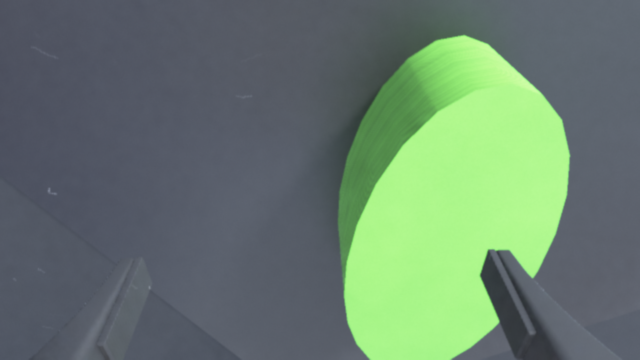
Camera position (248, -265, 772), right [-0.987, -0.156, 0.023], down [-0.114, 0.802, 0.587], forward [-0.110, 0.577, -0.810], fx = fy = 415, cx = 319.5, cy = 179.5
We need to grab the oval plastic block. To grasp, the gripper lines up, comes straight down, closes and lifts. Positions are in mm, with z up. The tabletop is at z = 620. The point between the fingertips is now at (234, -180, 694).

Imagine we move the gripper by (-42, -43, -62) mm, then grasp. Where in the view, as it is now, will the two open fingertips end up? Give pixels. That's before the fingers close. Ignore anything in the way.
(318, 59) and (582, 55)

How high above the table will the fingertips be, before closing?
12 mm

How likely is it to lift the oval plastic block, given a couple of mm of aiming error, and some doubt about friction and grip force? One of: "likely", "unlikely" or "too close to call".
unlikely

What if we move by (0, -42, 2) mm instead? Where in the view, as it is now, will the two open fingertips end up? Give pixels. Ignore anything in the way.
(128, 141) and (562, 133)

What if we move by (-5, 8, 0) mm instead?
(169, 290) and (489, 283)

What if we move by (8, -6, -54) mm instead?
(171, 144) and (419, 139)
